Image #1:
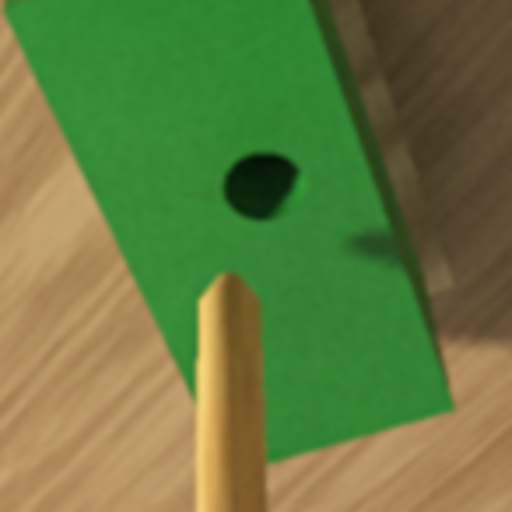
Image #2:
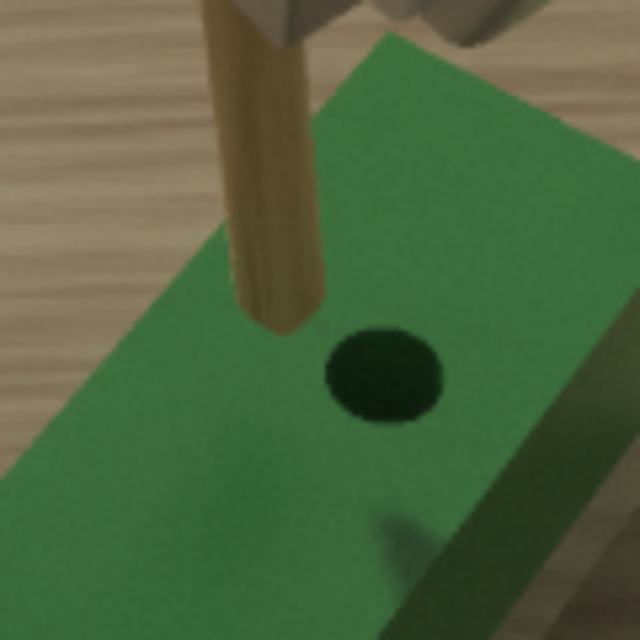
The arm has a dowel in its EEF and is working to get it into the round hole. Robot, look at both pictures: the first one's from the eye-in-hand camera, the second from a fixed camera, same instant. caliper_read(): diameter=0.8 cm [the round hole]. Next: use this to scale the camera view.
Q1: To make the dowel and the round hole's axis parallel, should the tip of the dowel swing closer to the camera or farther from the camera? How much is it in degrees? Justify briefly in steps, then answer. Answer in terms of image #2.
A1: Tip at (283, 319)
30 mm back along its center line: (253, 32)
If it were straight, that would be at (312, 9)
The difference has a component of 27.1 px closer to the camera
At about 12.93 px/mm, that's 27.1 / 12.93 = 2.1 mm
Its rear end leans asin(2.1 / 30) = 4° that way, so its tip points farther from the camera
Answer: closer, 4°
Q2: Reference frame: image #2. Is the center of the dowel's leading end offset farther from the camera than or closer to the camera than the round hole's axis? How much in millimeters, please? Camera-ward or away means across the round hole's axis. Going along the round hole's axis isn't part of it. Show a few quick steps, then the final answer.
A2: Image #2: tip at (283, 319), round hole at (385, 375)
Image #1: tip at (229, 282), round hole at (263, 187)
Let g be the gap along the axis, d the offset away from image #2's camera, and s the offset to the right in image #2
s ≈ -7.0 mm
In image #2 it looks 2.7 mm out along the axis: 0.59 g + 0.81 d + 0.02 s = 2.7
In image #1 it looks 8.7 mm out along the axis: 0.53 g - 0.63 d - 0.56 s = 8.7
Solving: g = 7.1 mm, d = -1.6 mm
Answer: closer, 1.6 mm
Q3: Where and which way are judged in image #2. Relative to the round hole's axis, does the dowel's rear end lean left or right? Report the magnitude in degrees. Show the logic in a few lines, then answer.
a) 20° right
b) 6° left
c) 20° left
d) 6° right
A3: Tip at (283, 319)
30 mm back along its center line: (253, 32)
If it were straight, that would be at (312, 9)
The difference has a component of 55.9 px left
At about 17.29 px/mm, that's 55.9 / 17.29 = 3.2 mm
Its rear end leans asin(3.2 / 30) = 6° that way, so its tip points right
Answer: b
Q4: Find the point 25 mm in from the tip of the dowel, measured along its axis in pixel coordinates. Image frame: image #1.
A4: (232, 482)
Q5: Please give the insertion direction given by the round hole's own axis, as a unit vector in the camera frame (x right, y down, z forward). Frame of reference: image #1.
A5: [-0.03, -0.60, 0.80]
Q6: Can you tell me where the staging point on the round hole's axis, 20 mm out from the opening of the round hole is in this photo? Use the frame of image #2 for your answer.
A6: (410, 186)
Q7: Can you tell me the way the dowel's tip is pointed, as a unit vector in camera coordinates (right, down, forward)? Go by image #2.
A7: [0.05, 0.59, 0.80]
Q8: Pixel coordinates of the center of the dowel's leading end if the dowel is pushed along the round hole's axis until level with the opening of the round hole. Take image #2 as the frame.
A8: (277, 383)
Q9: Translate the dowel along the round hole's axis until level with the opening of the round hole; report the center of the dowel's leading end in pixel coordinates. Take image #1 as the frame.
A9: (227, 240)
